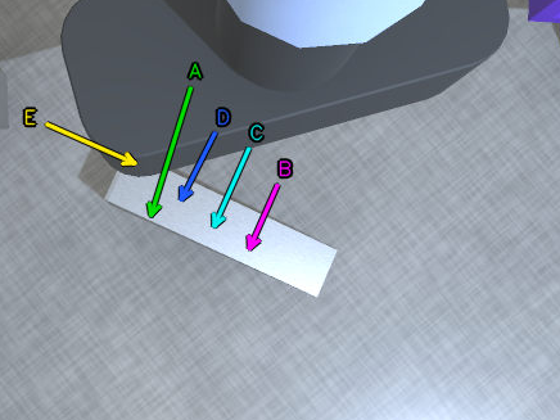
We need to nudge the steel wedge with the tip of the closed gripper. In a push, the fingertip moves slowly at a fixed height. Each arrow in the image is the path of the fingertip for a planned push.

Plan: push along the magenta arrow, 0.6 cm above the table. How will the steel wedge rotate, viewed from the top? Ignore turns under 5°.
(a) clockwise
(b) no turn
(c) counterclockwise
a
